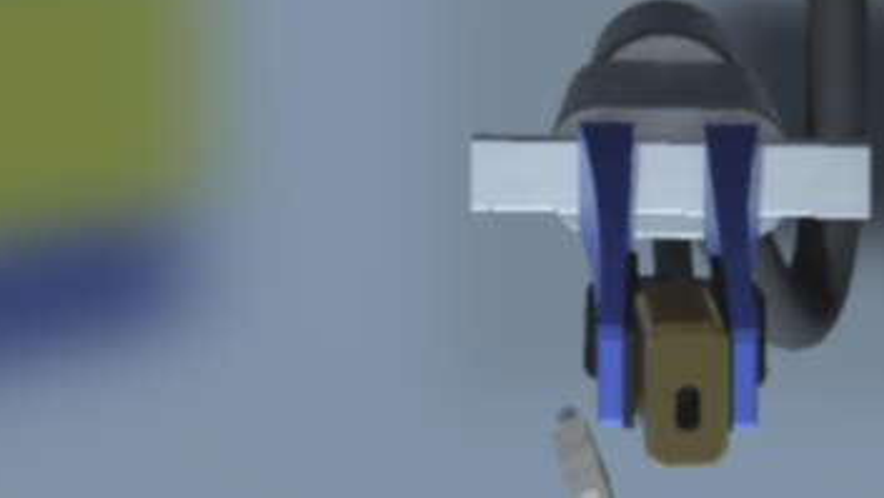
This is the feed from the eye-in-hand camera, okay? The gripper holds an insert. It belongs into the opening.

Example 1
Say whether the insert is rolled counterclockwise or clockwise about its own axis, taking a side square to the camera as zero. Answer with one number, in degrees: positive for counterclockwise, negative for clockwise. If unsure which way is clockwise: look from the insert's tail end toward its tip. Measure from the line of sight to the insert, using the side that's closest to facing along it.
6
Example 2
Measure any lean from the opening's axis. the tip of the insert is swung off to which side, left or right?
left
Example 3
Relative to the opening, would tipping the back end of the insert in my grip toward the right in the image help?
No
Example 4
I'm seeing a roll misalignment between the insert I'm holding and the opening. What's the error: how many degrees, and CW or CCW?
22° CCW
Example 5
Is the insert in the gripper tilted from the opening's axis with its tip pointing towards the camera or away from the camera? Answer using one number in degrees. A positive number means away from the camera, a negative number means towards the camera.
-1
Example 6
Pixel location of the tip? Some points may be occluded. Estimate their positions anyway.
(571, 426)
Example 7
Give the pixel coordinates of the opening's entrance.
(688, 408)
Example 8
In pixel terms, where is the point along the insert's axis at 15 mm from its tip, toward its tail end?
(587, 482)
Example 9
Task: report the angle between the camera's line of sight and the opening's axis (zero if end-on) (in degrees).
30°
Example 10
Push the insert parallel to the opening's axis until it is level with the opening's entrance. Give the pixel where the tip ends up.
(570, 416)
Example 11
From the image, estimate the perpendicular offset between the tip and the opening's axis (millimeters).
19.5 mm
